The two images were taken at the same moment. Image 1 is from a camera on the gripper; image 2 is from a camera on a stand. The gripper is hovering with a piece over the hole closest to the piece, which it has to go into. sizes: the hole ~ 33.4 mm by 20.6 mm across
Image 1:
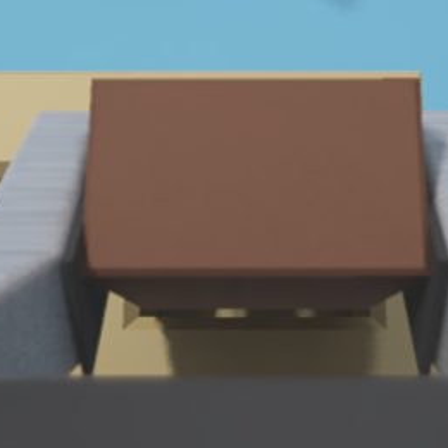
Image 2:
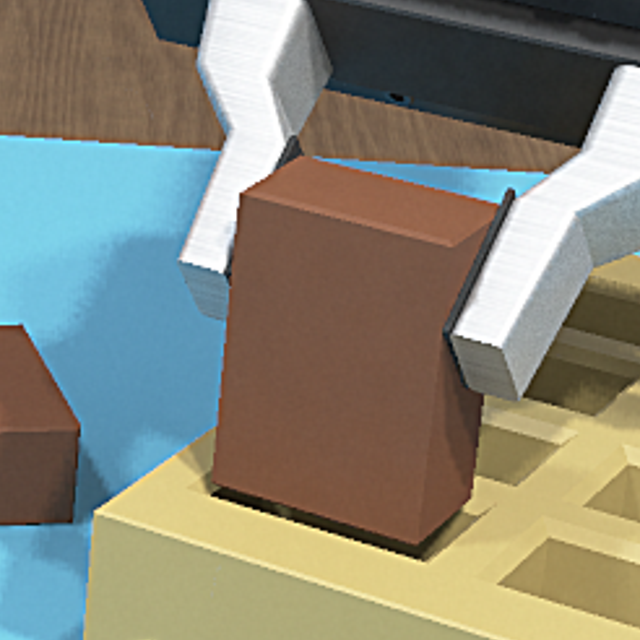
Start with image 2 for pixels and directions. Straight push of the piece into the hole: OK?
Yes. It's lined up and straight, so push it straight in.
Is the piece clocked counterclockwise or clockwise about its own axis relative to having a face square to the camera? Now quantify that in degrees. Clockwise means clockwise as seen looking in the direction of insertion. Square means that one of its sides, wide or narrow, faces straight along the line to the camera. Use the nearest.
22° clockwise
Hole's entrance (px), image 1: [254, 243]
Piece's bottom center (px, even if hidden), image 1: [255, 242]
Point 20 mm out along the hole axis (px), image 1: [254, 220]
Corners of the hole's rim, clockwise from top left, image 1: [142, 174], [366, 174], [372, 315], [137, 315]
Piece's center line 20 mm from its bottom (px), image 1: [255, 219]
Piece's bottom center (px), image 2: [340, 494]
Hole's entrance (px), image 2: [341, 495]
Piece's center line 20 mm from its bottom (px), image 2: [354, 367]
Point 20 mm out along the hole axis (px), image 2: [355, 368]
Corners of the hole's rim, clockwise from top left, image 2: [204, 487], [268, 440], [479, 503], [420, 554]
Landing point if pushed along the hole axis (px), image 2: [340, 495]
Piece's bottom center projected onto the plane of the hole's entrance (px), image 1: [255, 243]
